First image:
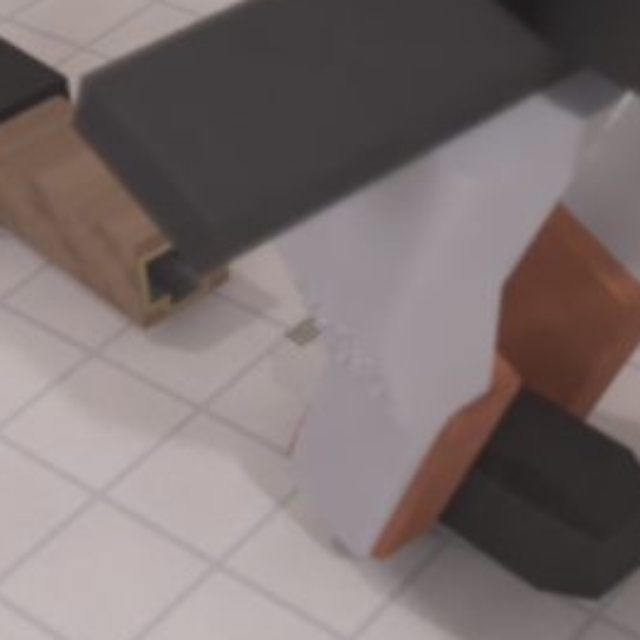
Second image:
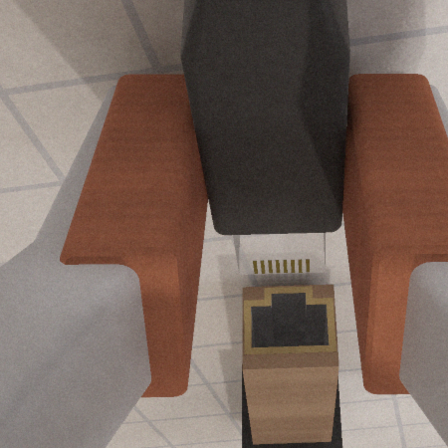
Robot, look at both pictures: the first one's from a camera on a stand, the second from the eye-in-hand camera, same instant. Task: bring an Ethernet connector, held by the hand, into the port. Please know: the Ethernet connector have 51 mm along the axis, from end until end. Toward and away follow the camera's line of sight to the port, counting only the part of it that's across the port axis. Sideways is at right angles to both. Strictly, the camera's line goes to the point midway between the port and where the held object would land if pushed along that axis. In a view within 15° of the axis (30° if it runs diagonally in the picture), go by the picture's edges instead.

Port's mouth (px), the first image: [182, 263]
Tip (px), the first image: [303, 338]
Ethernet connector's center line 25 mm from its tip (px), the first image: [451, 434]
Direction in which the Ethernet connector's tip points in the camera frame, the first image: [-0.62, -0.42, 0.66]
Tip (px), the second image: [281, 253]
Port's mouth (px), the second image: [289, 325]
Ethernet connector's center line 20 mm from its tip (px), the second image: [276, 168]
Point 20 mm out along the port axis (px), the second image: [288, 264]
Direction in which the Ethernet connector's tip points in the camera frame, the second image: [0.02, 0.53, 0.85]
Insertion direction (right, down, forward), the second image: [0.00, 0.53, 0.85]
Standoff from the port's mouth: 23.2 mm
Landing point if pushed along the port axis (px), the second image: [284, 325]
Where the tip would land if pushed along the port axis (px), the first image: [187, 260]
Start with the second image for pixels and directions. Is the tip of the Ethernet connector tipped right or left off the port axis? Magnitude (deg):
1° right
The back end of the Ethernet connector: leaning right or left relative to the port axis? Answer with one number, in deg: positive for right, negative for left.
-1
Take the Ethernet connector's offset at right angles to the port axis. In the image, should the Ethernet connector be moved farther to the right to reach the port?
Yes
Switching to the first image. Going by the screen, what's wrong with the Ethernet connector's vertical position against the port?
It's high
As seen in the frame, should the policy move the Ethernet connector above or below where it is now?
Below
